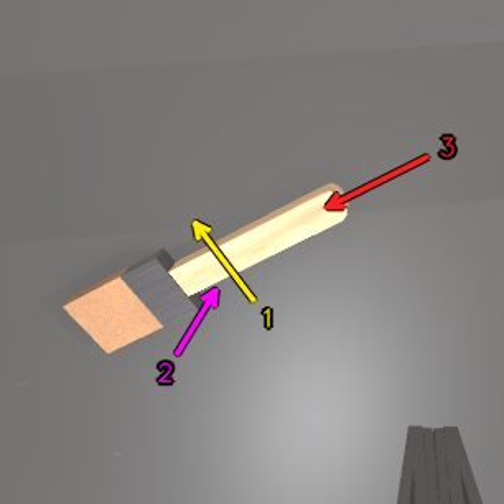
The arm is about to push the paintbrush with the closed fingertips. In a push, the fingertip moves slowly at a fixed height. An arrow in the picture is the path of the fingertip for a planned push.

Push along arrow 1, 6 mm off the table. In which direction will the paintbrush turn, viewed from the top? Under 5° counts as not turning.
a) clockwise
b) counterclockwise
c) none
b
